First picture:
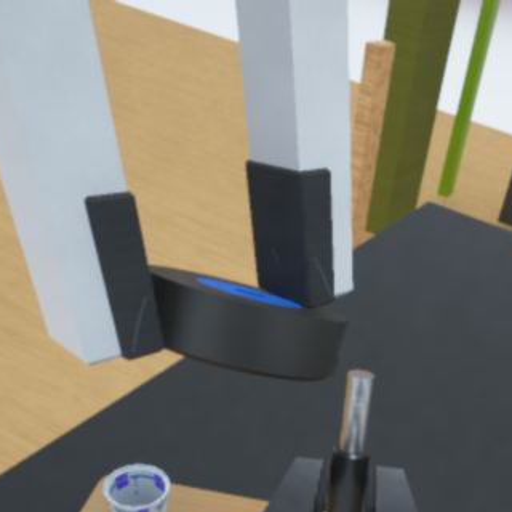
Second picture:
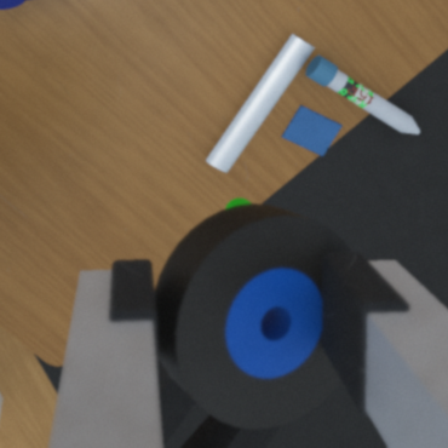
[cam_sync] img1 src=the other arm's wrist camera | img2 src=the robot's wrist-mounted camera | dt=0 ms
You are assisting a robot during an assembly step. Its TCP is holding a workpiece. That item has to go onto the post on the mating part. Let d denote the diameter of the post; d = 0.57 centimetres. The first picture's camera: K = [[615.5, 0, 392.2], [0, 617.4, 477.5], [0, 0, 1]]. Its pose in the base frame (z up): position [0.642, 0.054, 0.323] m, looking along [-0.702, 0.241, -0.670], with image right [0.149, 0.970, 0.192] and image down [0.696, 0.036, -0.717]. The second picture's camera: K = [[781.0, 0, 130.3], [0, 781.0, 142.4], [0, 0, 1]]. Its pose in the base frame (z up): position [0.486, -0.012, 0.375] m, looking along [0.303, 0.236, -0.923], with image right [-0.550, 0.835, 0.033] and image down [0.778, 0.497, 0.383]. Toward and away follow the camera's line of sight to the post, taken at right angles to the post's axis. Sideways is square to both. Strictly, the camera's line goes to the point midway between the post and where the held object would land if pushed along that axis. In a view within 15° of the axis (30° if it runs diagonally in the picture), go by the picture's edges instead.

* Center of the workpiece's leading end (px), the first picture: [238, 351]
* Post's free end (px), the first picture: [361, 374]
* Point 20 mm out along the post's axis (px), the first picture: [373, 279]
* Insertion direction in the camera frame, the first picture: [-0.14, 0.88, 0.45]
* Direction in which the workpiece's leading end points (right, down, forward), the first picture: [-0.27, 0.92, 0.30]
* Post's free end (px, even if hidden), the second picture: [366, 307]
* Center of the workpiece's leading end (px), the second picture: [243, 303]
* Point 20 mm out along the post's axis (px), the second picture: [423, 349]
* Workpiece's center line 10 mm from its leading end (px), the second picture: [273, 321]
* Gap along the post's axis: 5.8 mm
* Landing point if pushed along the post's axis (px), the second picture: [233, 292]
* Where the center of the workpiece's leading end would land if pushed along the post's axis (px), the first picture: [238, 381]
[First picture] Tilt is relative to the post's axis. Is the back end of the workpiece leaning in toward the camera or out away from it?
away
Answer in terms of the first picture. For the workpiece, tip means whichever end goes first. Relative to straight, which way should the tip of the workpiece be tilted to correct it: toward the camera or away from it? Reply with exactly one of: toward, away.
away
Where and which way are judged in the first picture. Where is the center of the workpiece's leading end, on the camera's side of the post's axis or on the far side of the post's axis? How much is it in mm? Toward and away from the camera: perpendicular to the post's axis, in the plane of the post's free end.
Camera's side, 12.7 mm
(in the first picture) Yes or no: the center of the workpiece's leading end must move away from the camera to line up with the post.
Yes
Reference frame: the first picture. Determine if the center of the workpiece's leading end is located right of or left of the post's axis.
Left
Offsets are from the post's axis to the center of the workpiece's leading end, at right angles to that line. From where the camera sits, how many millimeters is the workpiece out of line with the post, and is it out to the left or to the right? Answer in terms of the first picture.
24.6 mm, to the left
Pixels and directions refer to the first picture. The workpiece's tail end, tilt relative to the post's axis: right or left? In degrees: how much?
Right, 8°
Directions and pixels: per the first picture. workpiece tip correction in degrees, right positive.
8
